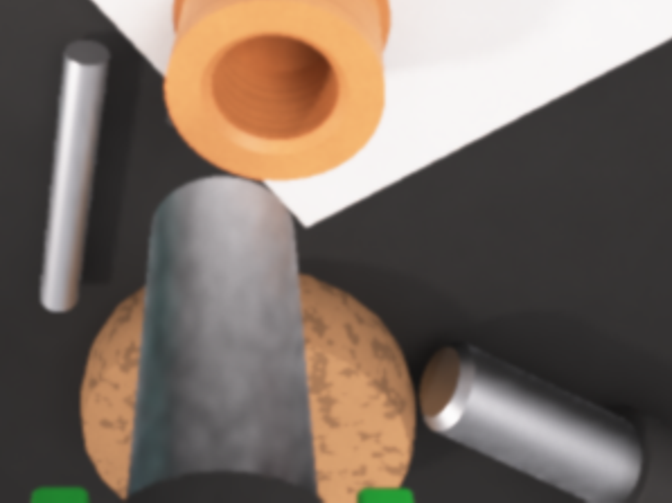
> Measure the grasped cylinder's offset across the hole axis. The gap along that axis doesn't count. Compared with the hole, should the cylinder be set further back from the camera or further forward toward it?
Further forward
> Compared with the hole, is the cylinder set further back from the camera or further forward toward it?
Further back
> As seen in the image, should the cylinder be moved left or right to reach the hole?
Right
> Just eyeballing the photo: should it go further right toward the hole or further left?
It should go further right.
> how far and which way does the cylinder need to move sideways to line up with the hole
5.4 mm right
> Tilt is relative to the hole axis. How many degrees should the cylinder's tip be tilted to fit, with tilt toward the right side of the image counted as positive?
5°
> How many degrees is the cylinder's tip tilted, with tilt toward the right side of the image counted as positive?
-5°
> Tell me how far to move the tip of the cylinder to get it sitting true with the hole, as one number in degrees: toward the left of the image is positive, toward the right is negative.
-5°
